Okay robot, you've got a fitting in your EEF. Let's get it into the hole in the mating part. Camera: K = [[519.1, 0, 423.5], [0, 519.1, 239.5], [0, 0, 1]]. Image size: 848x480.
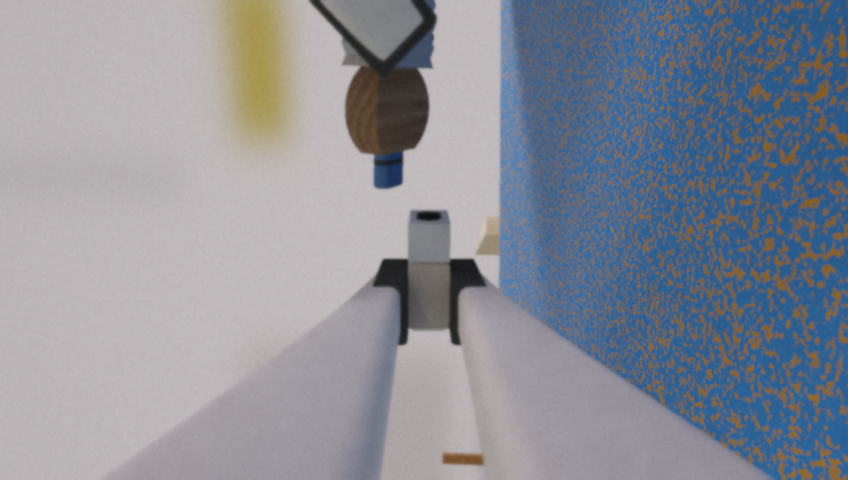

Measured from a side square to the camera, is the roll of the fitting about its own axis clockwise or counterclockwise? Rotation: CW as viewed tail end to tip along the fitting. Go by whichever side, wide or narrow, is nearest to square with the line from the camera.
Clockwise

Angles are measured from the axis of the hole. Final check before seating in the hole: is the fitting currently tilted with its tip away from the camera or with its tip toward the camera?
It is tilted with its tip 3° away from the camera.

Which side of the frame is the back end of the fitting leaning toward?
Right

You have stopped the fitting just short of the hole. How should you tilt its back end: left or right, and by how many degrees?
Left, 2°

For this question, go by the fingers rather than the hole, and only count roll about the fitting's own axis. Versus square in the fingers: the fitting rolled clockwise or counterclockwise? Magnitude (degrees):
Clockwise, 30°

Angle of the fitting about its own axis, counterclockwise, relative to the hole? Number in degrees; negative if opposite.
-30

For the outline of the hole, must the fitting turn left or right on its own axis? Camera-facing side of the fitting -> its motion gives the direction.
Right

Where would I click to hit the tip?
(388, 185)

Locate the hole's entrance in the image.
(428, 215)

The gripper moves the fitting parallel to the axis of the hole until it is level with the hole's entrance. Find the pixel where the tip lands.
(389, 216)

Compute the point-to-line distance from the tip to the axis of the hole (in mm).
9 mm
